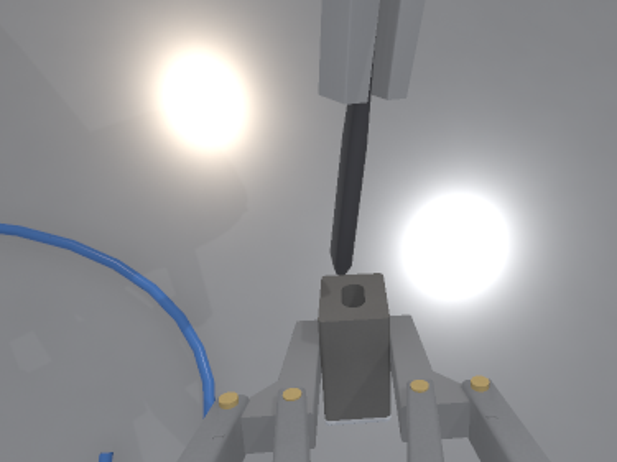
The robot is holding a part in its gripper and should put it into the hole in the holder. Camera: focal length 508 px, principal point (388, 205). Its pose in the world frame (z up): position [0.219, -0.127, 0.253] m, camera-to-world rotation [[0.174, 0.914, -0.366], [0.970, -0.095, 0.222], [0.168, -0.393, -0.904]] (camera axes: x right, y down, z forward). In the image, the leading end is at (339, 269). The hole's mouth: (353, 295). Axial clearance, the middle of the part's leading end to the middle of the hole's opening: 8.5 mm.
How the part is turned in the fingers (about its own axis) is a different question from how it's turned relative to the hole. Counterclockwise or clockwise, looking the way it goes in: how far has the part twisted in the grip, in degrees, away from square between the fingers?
clockwise, 31 degrees
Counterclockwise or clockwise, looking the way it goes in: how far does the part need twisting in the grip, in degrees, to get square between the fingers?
counterclockwise, 31 degrees
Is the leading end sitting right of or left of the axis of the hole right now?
left
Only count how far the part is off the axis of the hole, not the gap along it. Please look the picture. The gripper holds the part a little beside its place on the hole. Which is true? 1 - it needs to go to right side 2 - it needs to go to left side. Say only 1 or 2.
1
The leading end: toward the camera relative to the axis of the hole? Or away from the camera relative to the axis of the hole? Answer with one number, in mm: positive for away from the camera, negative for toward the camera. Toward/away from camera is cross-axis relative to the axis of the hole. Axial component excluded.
1.9
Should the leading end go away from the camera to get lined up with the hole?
no
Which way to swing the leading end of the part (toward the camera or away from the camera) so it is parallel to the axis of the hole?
toward
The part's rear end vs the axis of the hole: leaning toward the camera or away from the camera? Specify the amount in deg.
toward, 5°
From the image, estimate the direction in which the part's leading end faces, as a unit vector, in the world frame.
[0.66, -0.13, -0.74]
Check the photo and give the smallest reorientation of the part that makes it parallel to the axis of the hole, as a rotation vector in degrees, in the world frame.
[5, -6, 6]
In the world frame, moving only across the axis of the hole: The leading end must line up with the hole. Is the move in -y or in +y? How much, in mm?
+y, 3.6 mm
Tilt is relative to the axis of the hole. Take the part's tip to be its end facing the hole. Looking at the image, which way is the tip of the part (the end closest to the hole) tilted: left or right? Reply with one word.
left
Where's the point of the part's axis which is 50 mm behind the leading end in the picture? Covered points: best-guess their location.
(357, 111)
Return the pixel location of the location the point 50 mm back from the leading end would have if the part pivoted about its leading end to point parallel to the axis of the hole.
(331, 107)
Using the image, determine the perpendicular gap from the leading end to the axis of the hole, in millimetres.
4.3 mm
